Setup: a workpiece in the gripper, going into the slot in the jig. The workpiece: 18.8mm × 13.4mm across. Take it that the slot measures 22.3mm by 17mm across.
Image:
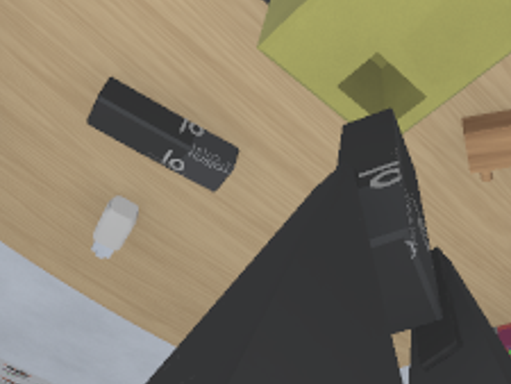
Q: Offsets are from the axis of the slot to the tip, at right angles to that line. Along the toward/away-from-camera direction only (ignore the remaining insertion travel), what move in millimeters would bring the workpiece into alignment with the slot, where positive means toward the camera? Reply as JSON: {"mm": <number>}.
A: {"mm": -1.4}
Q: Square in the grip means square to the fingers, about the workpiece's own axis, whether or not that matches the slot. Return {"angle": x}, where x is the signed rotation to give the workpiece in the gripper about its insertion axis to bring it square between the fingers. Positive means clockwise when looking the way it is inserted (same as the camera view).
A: {"angle": -23}
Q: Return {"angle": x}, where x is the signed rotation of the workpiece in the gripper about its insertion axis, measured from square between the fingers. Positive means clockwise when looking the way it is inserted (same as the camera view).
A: {"angle": 23}
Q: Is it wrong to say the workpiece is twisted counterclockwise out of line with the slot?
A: Yes
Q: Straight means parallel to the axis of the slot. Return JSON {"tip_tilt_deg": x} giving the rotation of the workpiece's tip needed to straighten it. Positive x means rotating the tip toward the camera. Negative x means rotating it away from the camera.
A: {"tip_tilt_deg": 19}
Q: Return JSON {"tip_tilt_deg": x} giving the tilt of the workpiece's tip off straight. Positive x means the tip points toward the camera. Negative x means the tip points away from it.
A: {"tip_tilt_deg": -19}
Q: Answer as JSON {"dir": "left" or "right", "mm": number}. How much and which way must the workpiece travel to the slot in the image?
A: {"dir": "right", "mm": 1.8}
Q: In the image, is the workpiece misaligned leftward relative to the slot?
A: Yes
